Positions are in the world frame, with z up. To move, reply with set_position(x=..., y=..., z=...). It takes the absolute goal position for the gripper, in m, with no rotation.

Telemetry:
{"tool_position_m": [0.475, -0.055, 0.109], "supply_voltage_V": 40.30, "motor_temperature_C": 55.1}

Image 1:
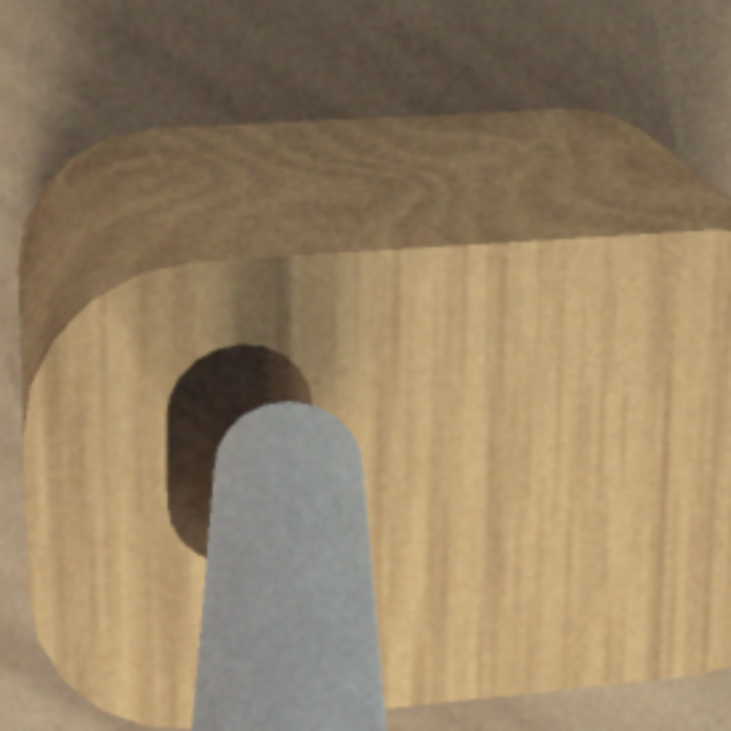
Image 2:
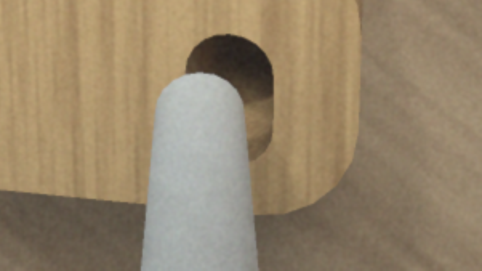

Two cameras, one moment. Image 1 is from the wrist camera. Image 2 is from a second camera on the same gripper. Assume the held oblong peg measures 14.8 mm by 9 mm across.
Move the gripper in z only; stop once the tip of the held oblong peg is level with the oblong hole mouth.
set_position(x=0.475, y=-0.055, z=0.101)
